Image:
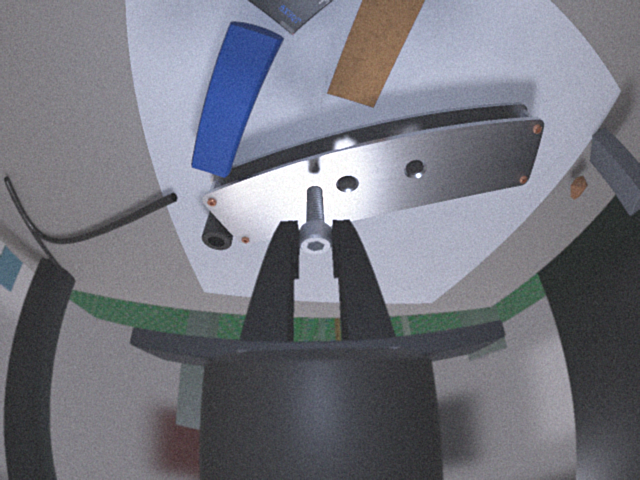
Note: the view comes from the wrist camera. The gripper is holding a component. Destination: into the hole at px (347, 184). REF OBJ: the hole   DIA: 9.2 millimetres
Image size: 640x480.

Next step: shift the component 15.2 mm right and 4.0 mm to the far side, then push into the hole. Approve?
Yes. It's already straight, so go ahead.
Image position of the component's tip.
x=314, y=190
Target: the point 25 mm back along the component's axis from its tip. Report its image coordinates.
x=315, y=235
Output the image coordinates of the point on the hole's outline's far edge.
x=347, y=191
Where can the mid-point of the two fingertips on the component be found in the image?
x=315, y=228
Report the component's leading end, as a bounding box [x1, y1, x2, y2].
[306, 184, 323, 196]
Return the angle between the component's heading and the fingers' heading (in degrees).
1.2°
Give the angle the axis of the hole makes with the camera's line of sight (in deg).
41.6°
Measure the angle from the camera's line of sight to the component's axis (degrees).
43.2°
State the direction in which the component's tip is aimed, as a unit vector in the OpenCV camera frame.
[-0.02, -0.81, 0.58]
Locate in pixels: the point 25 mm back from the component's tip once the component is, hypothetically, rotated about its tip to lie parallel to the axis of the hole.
x=315, y=235
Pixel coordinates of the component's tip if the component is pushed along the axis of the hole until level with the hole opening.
x=314, y=180
